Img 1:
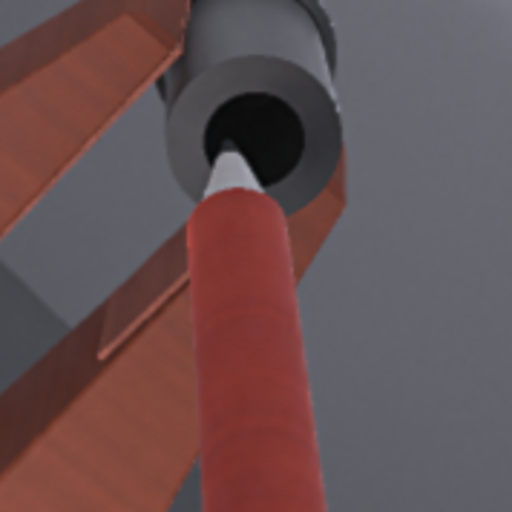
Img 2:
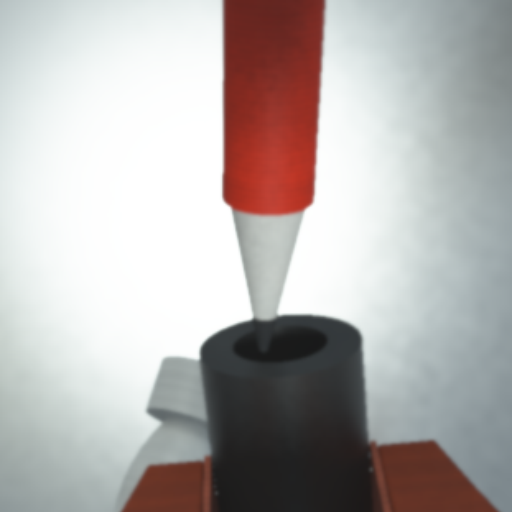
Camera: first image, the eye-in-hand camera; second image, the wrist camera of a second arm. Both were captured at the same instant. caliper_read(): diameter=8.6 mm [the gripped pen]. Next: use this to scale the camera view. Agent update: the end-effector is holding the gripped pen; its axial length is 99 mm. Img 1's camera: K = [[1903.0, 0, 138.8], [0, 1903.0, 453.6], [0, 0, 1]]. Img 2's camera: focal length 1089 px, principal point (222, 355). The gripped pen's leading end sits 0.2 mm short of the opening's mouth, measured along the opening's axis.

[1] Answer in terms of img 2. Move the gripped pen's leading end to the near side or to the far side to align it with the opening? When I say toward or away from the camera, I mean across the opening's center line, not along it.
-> Far side

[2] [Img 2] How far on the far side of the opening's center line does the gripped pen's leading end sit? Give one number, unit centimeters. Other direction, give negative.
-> -0.17

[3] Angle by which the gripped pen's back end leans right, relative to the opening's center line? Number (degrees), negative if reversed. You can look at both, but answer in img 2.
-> +7

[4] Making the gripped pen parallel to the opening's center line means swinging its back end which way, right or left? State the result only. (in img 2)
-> Left

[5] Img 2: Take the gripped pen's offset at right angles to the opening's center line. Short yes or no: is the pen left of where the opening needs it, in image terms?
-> Yes

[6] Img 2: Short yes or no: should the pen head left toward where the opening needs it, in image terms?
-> No

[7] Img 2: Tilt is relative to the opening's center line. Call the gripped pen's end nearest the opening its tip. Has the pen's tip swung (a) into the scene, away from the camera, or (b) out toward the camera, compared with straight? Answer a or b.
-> a

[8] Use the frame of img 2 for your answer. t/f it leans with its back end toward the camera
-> true
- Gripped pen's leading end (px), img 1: (228, 143)
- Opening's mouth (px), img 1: (254, 141)
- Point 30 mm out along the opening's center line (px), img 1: (269, 269)
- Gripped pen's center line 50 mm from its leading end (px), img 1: (261, 478)
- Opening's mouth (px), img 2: (280, 343)
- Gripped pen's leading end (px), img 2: (263, 349)
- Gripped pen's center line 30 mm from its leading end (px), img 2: (273, 38)
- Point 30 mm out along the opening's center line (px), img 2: (250, 32)
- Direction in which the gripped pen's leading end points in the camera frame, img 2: [-0.01, 0.88, 0.48]
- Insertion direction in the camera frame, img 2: [0.11, 0.91, 0.39]
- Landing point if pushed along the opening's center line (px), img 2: (263, 351)
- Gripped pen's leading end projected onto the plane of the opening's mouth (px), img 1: (228, 143)

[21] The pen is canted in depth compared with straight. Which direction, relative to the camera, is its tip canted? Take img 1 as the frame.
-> Toward the camera

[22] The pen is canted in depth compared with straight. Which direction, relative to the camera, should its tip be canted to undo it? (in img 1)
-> Away from the camera
